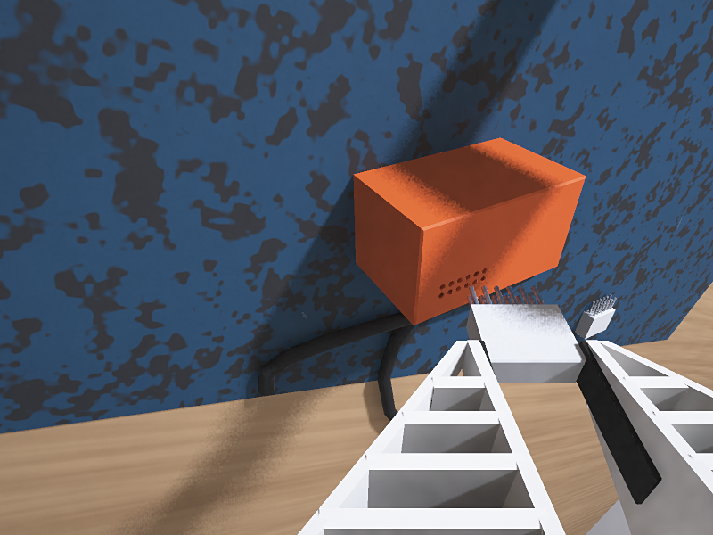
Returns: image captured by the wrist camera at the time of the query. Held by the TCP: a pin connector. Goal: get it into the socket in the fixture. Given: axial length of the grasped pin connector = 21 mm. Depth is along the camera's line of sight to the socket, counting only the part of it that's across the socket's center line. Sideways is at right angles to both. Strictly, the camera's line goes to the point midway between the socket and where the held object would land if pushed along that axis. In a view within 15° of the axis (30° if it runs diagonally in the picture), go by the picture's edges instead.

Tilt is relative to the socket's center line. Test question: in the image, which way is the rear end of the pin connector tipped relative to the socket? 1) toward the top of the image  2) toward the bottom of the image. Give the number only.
2
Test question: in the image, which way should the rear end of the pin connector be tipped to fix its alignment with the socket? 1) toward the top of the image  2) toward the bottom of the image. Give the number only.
1
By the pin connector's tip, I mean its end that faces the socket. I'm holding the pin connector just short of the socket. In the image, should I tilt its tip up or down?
Down
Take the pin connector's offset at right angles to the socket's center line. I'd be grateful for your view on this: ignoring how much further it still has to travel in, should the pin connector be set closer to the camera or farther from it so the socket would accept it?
farther
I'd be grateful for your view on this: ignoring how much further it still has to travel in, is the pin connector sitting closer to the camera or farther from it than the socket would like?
closer
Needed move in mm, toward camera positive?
-8 mm
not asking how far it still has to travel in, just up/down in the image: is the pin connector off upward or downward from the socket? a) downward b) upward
b
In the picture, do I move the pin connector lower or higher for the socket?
Move it lower in the picture.
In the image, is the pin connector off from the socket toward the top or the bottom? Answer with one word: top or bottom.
top
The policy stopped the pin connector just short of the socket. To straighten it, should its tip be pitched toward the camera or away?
Its tip should be pitched toward the camera.
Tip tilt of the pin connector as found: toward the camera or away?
As found, the tip is tilted 19.7° away from the camera.
